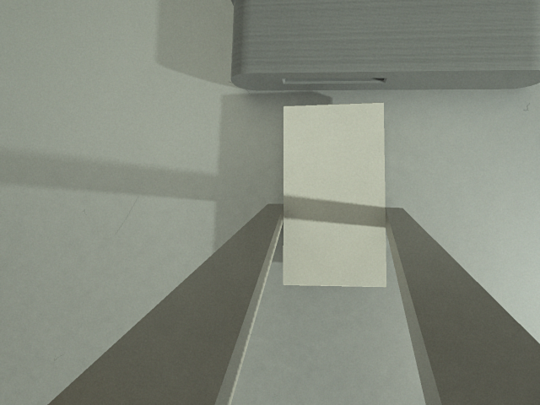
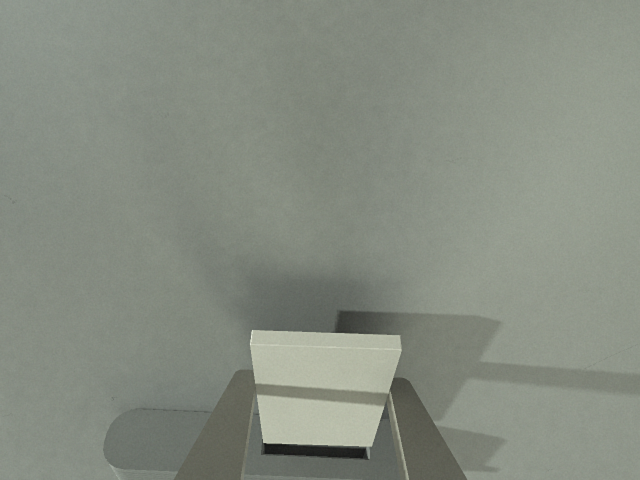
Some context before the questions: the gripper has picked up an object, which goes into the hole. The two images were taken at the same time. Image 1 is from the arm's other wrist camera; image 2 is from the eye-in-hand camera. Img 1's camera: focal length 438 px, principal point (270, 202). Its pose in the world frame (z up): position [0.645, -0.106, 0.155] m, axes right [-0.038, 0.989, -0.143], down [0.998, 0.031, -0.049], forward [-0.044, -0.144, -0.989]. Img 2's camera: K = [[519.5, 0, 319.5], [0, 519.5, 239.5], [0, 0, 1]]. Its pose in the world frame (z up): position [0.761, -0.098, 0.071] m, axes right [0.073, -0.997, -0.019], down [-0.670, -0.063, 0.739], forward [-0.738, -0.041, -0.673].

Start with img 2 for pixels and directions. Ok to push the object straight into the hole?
Yes. It's lined up and straight, so guide it straight in.
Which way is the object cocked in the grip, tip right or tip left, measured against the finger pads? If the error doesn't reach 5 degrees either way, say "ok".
ok
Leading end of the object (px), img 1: (332, 105)
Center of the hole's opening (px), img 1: (333, 81)
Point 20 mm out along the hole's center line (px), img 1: (331, 141)
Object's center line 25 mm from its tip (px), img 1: (333, 181)
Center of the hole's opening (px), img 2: (315, 448)
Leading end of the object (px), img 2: (317, 438)
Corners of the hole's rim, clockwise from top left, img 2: (264, 440), (367, 444), (368, 457), (262, 453)
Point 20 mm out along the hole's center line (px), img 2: (320, 422)
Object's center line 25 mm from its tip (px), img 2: (320, 404)
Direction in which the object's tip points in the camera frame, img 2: [-0.03, 0.65, 0.76]
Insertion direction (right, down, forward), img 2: [-0.07, 0.67, 0.74]
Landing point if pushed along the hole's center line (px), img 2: (315, 449)
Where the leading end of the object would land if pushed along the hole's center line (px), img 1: (333, 80)
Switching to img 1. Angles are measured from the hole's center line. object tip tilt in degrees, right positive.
-2
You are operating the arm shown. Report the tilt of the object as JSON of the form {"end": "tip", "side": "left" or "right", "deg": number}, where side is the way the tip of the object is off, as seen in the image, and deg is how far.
{"end": "tip", "side": "left", "deg": 2}
